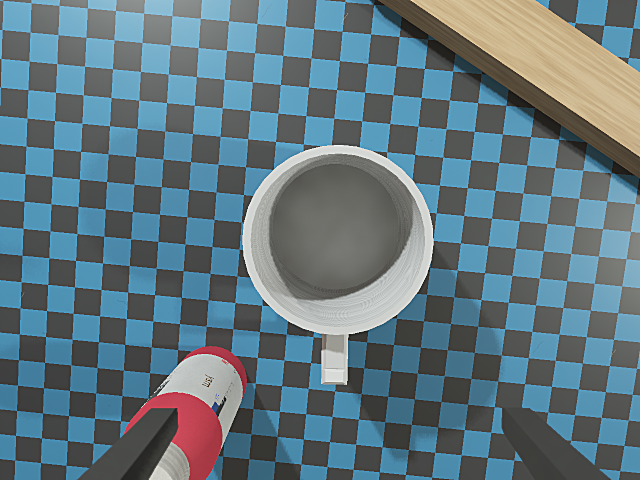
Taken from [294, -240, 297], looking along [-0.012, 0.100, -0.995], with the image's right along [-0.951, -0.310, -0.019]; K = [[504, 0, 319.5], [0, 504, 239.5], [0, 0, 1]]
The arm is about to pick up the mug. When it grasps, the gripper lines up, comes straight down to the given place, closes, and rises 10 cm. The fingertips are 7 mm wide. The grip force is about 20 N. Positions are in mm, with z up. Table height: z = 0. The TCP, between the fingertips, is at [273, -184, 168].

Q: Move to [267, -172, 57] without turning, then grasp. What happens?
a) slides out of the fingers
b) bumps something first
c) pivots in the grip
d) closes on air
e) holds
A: e

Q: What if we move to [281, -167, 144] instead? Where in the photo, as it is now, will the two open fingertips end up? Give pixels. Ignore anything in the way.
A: [162, 423] and [433, 424]

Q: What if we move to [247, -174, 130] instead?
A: [275, 416] and [525, 416]

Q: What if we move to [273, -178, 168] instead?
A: [171, 437] and [494, 437]
